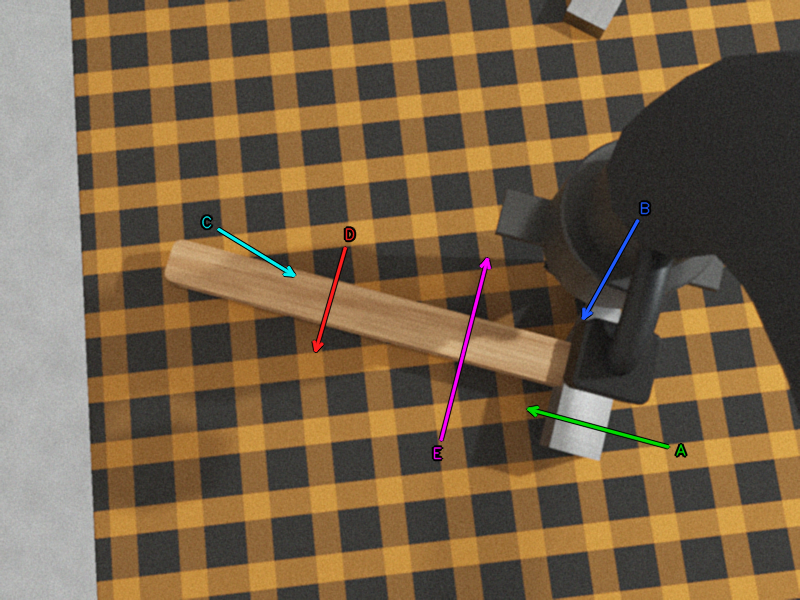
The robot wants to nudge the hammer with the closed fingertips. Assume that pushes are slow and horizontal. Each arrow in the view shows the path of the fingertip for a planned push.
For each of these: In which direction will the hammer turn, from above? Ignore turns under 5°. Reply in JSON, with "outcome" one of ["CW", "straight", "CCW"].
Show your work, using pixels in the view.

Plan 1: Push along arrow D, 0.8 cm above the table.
Center of mass: (557, 369)
Path: (345, 248) to (315, 350)
Looking along the push, its line passes 14.3 cm right of the center of mass.
Pushing on the right turns it counterclockwise.
Answer: {"outcome": "CCW"}
